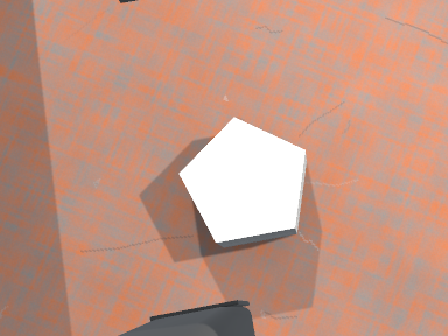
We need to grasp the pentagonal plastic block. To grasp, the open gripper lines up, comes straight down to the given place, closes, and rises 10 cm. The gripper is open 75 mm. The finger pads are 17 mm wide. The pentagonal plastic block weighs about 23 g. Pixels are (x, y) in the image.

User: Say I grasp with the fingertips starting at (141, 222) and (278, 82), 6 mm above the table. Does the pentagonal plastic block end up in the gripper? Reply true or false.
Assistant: true
